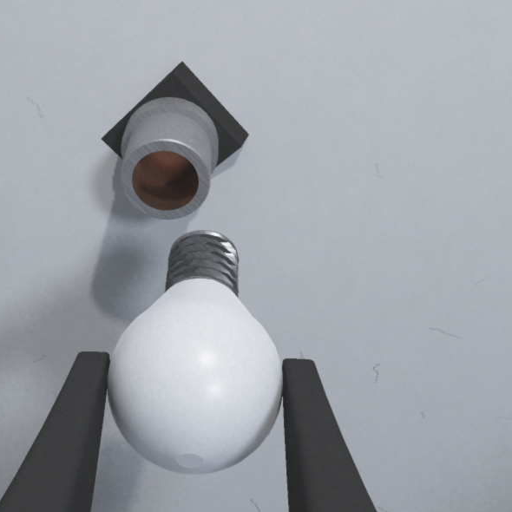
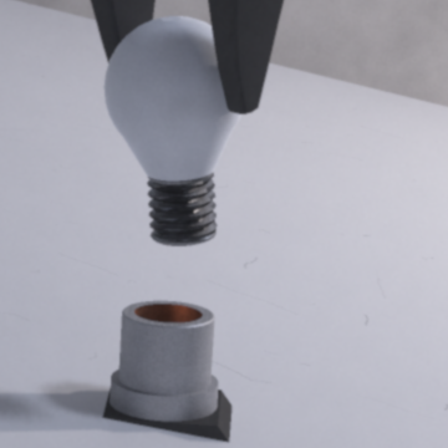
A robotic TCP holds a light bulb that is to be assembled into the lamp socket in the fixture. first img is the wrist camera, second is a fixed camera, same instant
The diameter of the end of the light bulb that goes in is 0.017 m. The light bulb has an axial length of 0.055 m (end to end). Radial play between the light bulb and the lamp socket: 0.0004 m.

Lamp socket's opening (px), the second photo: (168, 313)
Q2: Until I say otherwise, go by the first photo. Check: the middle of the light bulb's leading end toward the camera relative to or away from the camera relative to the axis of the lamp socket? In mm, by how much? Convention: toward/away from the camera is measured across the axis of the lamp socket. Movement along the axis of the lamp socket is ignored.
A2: Away, 6.1 mm
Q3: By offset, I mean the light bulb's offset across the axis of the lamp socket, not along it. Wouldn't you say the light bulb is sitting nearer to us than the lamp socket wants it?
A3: No
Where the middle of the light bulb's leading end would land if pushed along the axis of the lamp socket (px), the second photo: (178, 327)
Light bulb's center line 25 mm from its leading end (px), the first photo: (198, 333)
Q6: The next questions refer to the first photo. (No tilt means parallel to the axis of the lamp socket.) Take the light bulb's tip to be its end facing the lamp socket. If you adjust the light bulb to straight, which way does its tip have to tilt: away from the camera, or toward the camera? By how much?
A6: Away from the camera, 8 degrees
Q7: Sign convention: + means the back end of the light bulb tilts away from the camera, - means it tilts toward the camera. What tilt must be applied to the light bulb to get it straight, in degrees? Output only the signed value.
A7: -8
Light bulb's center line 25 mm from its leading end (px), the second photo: (178, 138)
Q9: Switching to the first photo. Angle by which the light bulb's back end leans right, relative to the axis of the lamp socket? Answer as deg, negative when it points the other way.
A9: -1
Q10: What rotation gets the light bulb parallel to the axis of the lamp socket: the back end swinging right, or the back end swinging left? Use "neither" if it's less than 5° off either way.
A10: neither
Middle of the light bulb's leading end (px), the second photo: (184, 236)
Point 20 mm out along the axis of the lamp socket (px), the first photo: (159, 220)
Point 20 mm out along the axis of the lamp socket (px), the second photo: (172, 237)
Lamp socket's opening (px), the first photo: (165, 181)
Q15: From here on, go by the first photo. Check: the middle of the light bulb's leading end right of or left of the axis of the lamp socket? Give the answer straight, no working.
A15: Right
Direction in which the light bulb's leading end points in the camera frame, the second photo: [0.08, 0.92, 0.39]
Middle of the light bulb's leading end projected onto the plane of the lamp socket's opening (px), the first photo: (205, 205)
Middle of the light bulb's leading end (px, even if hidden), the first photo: (203, 254)
